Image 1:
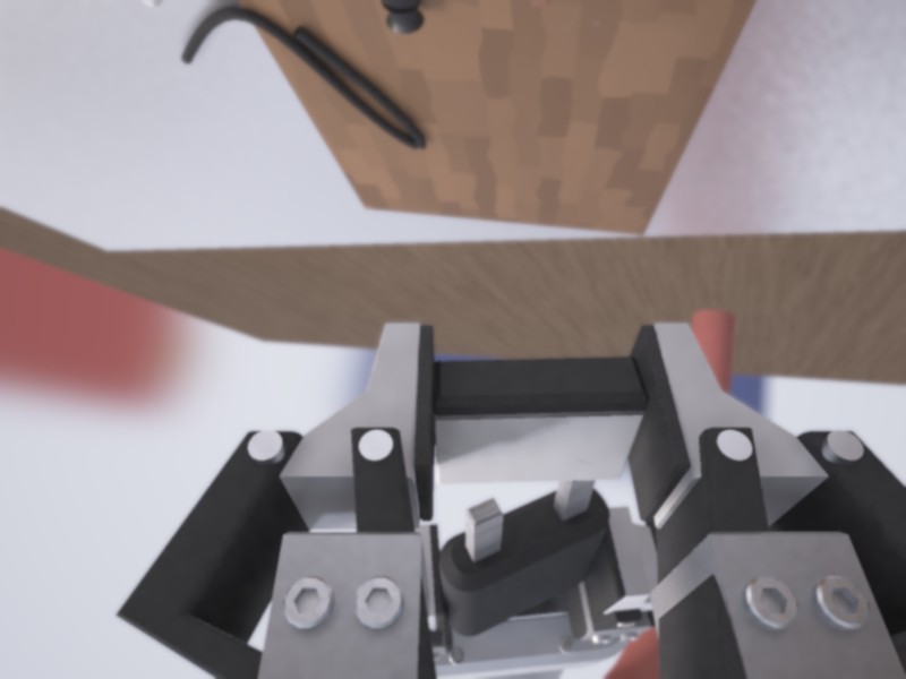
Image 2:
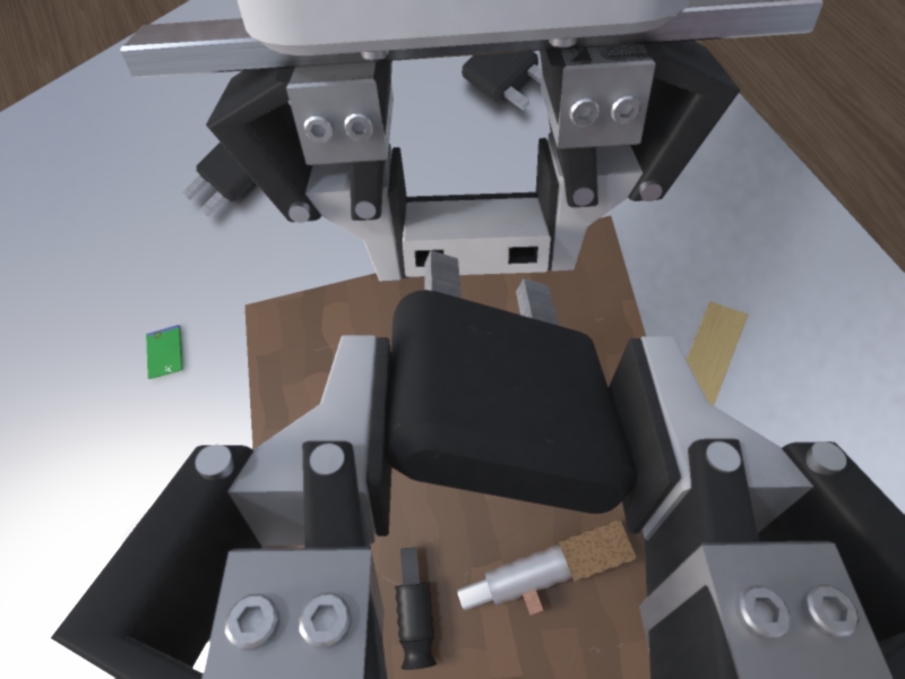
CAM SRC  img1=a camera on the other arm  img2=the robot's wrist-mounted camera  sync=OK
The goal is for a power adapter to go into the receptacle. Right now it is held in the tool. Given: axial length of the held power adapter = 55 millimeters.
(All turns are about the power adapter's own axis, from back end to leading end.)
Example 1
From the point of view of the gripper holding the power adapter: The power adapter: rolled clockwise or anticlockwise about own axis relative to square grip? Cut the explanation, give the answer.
clockwise
